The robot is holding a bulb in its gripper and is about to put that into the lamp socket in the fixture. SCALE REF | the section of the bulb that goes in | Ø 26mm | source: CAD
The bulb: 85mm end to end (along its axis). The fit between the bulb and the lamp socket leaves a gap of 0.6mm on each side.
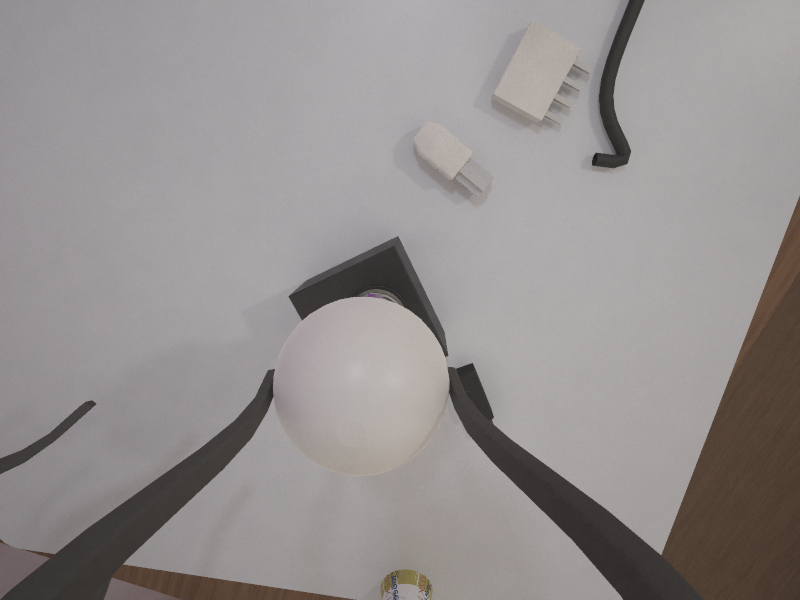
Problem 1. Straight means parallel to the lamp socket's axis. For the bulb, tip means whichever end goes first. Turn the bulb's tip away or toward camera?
away
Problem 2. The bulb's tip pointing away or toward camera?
toward
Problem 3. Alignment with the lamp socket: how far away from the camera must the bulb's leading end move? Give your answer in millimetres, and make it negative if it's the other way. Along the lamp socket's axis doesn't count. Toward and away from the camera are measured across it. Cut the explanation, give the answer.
2
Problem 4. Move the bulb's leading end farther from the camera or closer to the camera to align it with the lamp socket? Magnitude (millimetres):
Farther, 2 mm
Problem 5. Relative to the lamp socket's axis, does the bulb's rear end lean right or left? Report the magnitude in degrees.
Right, 2°
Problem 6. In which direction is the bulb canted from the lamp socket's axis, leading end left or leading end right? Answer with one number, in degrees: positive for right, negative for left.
-2
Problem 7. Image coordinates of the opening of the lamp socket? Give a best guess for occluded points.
[377, 317]
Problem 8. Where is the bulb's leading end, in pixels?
[376, 319]
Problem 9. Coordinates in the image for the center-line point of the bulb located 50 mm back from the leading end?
[365, 370]
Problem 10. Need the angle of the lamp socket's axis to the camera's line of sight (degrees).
19°
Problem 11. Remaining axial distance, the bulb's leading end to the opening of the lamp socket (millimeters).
8 mm
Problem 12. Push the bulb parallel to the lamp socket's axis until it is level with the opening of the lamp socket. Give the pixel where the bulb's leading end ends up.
[378, 313]
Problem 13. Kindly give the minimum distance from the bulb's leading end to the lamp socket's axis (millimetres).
2 mm
